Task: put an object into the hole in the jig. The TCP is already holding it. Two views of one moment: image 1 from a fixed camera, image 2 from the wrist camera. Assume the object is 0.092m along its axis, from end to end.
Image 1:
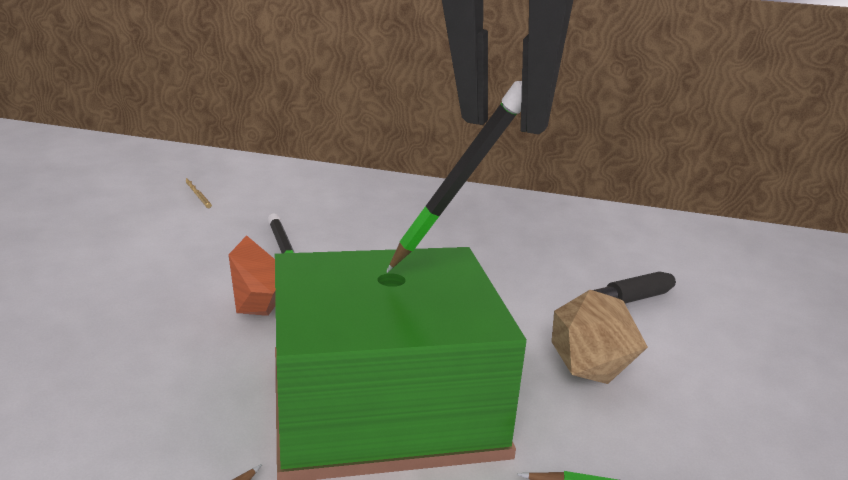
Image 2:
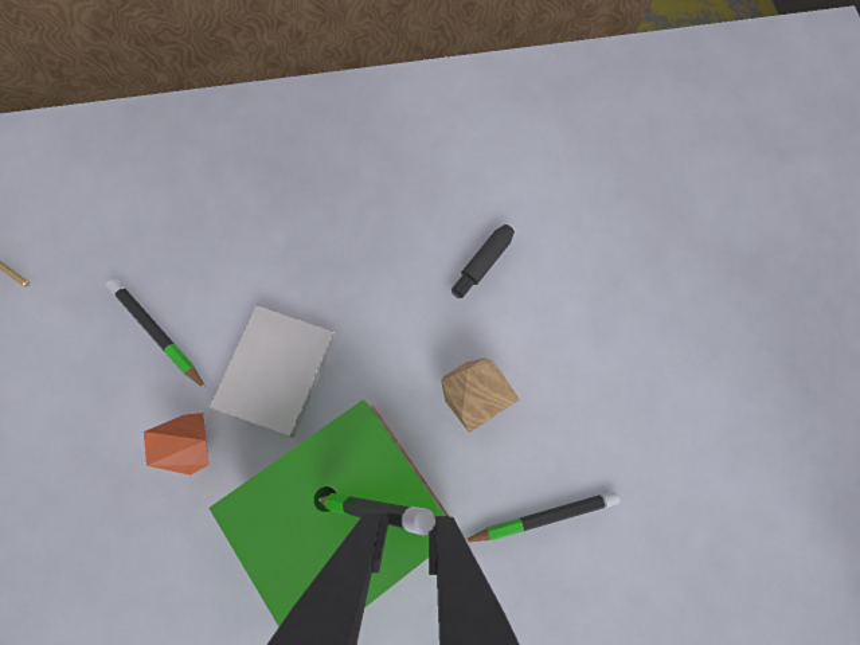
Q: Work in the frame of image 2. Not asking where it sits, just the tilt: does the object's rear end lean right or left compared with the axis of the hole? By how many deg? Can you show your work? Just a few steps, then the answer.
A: Leading end at (319, 499)
50 mm back along its center line: (366, 509)
If it were straight, that would be at (292, 513)
The difference has a component of 71.0 px right
At about 2.8 px/mm, that's 71.0 / 2.8 = 25.4 mm
Its rear end leans asin(25.4 / 50) = 31° that way, so its leading end points left
Answer: 31° right
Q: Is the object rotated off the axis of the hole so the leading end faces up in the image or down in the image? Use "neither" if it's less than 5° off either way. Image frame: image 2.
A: neither
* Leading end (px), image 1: (387, 271)
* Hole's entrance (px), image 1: (391, 279)
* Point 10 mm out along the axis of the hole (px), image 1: (392, 257)
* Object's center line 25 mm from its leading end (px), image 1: (419, 228)
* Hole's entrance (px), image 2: (325, 499)
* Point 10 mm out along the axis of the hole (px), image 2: (321, 501)
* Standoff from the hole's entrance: 2.8 mm
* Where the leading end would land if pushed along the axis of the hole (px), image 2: (320, 498)
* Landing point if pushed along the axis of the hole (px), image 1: (386, 278)
